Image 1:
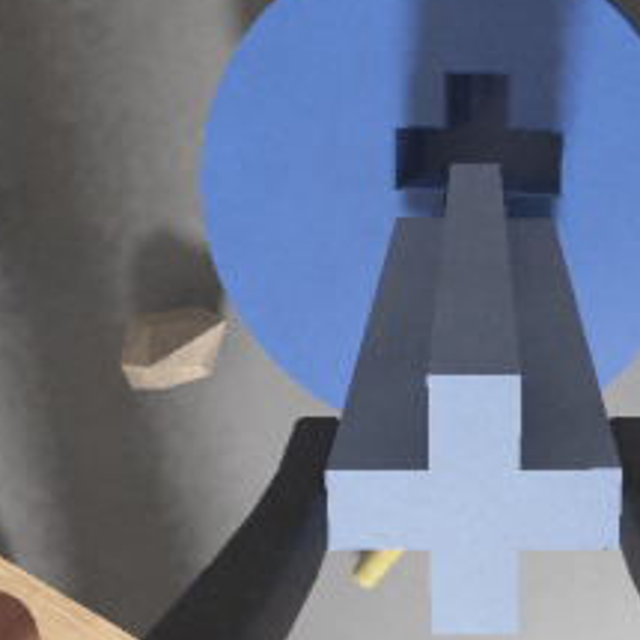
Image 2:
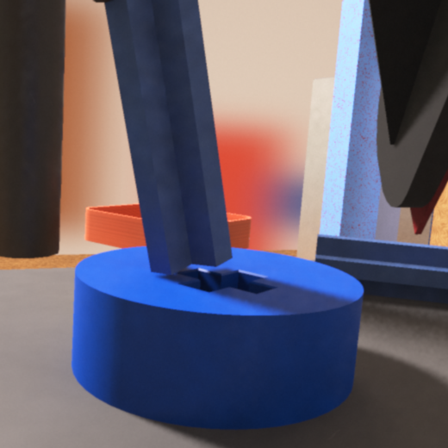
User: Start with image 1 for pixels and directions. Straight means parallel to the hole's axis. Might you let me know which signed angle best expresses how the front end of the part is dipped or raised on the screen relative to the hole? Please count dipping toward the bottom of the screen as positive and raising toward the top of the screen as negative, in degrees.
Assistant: -6°
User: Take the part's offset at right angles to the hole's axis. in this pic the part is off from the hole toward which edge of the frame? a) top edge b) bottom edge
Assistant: b
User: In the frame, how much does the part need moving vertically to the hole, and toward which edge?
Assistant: 20.2 mm, toward the top edge
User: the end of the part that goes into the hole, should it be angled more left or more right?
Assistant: right
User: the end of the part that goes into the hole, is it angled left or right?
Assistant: left
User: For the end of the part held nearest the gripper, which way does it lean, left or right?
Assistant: right
